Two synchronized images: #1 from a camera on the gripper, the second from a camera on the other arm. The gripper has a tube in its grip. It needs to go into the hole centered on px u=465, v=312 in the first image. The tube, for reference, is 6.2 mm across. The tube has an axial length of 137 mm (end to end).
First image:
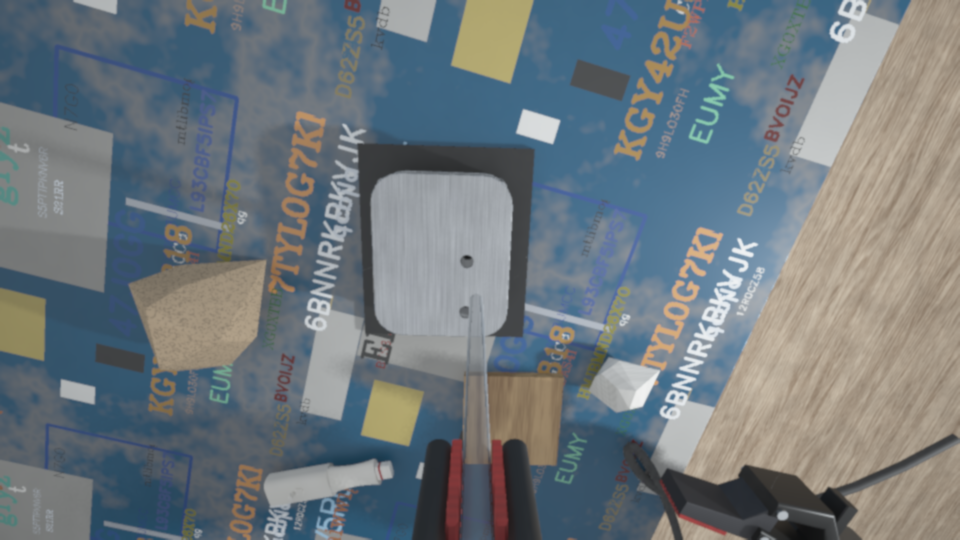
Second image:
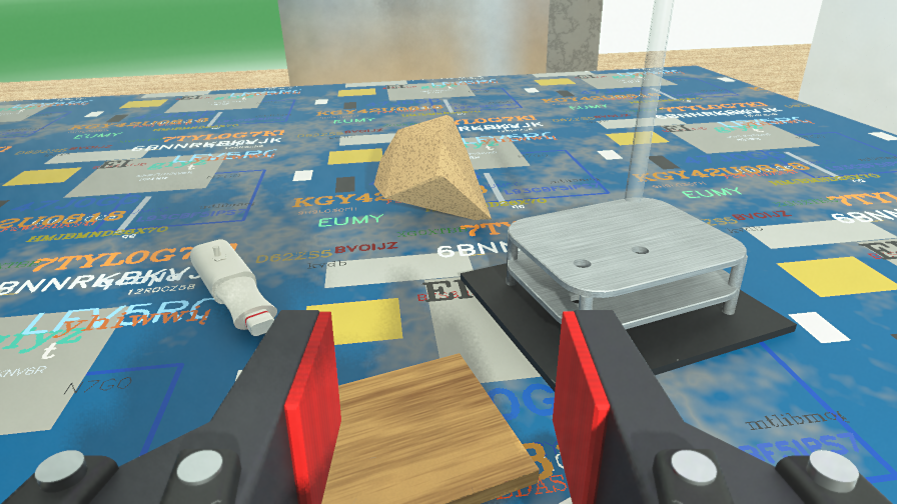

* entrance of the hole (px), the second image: [582, 263]
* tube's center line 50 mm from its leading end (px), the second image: [654, 61]
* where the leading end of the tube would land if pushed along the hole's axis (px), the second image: [624, 261]

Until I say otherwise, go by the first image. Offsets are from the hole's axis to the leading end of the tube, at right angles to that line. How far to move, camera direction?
16.4 mm away from the camera.
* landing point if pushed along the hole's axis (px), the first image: [476, 282]
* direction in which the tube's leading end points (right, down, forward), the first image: [-0.01, -0.24, 0.97]
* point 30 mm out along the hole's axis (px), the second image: [588, 192]
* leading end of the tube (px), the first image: [476, 300]

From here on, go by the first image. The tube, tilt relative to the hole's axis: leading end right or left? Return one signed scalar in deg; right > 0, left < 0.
-0.1

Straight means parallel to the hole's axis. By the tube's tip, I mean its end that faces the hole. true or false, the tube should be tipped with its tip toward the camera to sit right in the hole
true

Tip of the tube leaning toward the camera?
No
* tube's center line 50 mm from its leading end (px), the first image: [476, 344]
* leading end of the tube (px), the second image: [632, 199]
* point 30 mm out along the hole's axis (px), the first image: [464, 336]

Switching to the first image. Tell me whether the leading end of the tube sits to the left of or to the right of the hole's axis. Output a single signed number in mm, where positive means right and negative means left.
+5.0

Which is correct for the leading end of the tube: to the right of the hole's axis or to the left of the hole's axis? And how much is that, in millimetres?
right, 5.0 mm

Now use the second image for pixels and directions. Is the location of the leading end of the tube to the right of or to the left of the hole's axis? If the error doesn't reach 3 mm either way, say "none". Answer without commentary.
right
